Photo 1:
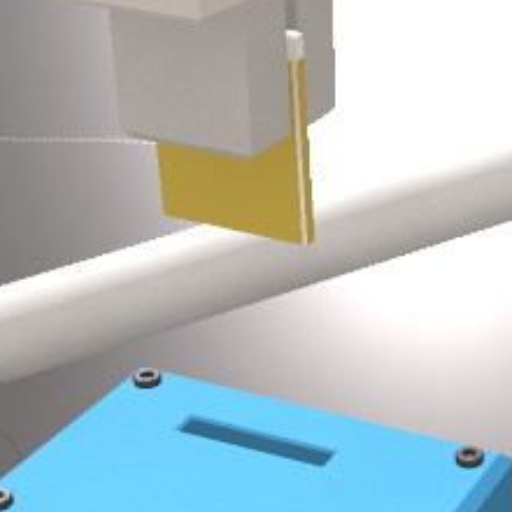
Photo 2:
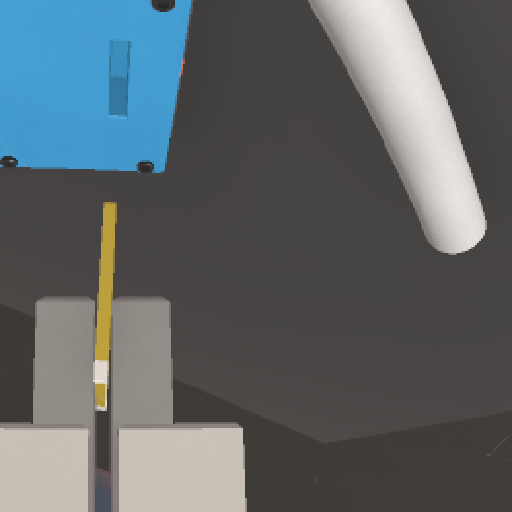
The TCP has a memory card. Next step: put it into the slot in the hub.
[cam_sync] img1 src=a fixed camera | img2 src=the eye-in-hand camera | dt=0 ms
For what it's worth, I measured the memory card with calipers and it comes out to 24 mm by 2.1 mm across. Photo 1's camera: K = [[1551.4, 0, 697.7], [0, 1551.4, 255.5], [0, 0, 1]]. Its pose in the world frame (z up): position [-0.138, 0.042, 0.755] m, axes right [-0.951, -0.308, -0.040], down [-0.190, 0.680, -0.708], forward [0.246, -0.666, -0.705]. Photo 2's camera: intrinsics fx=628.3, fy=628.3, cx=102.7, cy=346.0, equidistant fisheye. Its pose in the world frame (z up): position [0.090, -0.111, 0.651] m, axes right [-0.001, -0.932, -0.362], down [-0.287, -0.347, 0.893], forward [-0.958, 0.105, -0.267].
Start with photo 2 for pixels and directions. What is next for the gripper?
It's lined up and straight, so push it straight in.
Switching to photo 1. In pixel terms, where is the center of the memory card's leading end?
(238, 228)
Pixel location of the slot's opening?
(255, 440)
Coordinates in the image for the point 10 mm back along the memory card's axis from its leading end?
(233, 166)
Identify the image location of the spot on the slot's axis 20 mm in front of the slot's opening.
(246, 331)
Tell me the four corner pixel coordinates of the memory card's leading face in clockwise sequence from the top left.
(163, 215), (172, 210), (314, 240), (307, 246)
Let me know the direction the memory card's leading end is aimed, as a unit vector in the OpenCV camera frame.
[-0.06, 0.89, 0.46]
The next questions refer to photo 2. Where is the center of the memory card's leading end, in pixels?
(109, 233)
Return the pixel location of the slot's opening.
(117, 82)
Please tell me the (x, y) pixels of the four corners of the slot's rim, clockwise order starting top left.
(109, 41), (128, 42), (125, 117), (108, 116)
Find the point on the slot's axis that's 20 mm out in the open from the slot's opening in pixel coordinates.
(114, 155)
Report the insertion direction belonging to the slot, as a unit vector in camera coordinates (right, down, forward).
[0.05, -0.96, 0.29]
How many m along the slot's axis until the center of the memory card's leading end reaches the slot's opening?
0.038 m
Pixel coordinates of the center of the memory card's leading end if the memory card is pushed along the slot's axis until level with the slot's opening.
(117, 83)
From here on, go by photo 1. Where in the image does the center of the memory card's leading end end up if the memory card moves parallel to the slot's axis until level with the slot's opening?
(257, 441)
